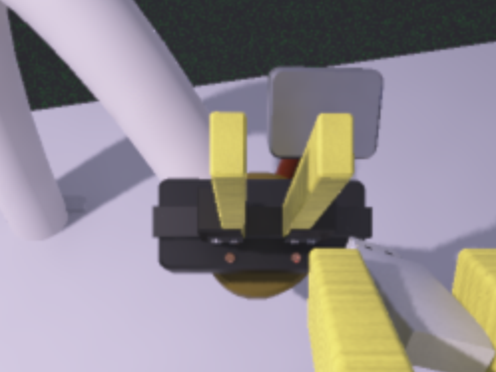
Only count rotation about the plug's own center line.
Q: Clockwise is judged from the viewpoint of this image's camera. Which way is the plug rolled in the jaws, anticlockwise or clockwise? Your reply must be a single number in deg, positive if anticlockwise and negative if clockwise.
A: -17
